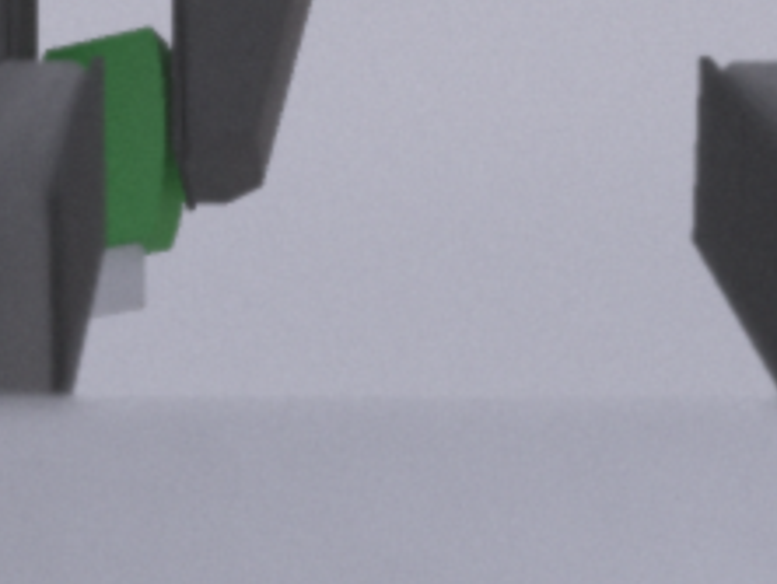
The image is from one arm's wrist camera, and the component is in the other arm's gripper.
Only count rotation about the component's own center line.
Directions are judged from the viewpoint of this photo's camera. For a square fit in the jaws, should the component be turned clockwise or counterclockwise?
clockwise

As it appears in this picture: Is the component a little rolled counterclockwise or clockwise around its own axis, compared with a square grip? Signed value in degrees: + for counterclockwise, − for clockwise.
19
